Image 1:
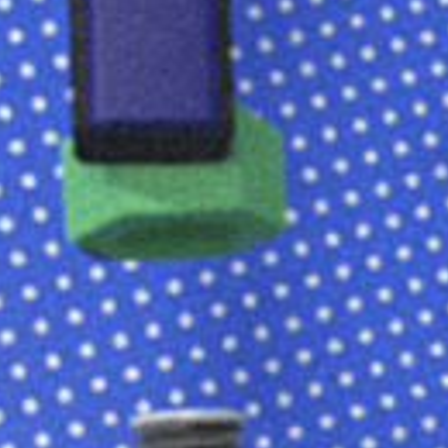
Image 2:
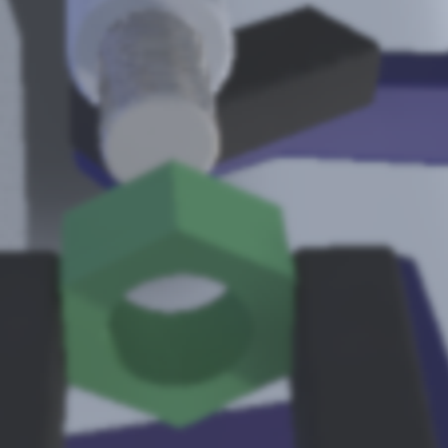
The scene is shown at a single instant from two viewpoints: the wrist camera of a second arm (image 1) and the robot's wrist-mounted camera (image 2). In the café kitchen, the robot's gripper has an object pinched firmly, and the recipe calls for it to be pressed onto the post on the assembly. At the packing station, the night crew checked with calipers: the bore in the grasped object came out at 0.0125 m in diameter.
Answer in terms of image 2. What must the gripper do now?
It's lined up and straight, so guide it straight on.
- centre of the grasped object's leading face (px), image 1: (178, 237)
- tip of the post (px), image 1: (187, 416)
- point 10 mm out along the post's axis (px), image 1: (182, 316)
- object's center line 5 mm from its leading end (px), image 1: (175, 188)
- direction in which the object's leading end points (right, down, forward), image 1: [0.07, 1.00, -0.05]
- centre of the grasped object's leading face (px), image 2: (173, 257)
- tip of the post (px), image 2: (160, 147)
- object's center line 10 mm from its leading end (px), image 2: (179, 331)
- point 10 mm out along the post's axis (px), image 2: (166, 206)
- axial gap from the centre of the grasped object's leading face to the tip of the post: 17.9 mm
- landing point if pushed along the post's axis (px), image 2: (161, 147)
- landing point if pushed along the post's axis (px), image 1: (187, 416)
